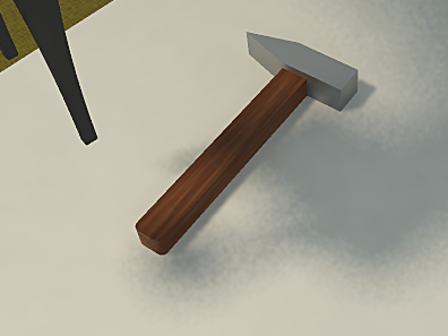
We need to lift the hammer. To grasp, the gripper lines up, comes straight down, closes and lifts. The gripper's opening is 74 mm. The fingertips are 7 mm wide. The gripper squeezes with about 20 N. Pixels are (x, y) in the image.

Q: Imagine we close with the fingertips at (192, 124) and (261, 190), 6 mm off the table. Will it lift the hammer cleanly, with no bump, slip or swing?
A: No.
